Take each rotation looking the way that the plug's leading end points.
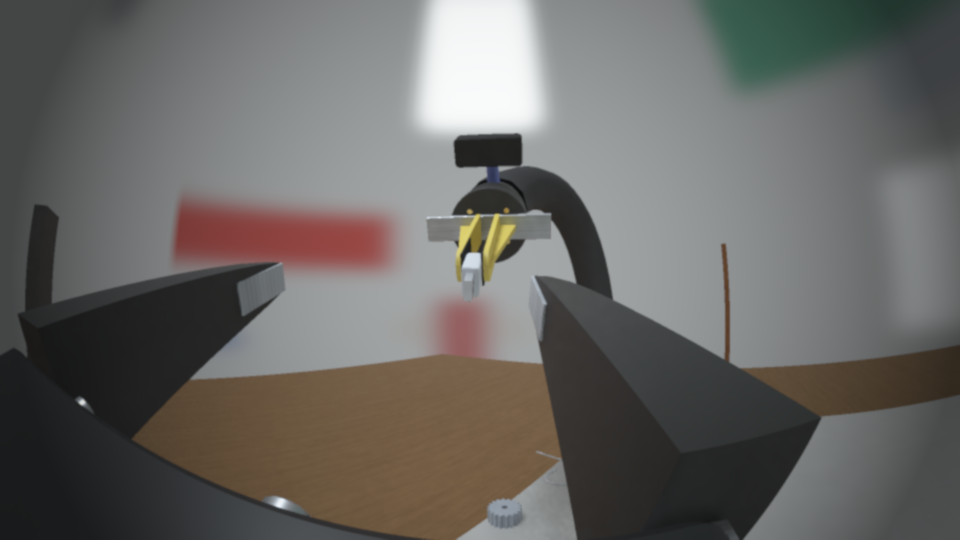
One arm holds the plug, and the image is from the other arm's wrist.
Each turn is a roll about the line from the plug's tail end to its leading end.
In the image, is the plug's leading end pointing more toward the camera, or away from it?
Toward

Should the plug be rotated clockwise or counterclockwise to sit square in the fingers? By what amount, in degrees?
Clockwise, 4°
